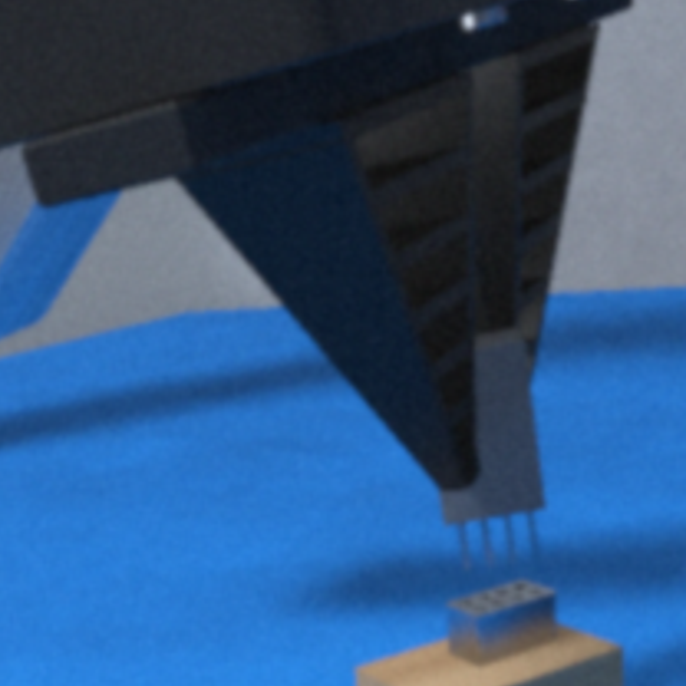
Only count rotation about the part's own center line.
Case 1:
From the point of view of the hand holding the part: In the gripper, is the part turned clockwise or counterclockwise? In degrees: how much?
24° counterclockwise

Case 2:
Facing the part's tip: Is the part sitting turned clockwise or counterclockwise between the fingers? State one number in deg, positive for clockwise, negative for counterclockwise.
24

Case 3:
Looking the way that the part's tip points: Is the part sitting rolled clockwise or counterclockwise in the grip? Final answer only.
Counterclockwise

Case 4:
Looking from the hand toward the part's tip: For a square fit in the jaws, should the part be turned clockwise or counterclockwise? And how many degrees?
24° clockwise
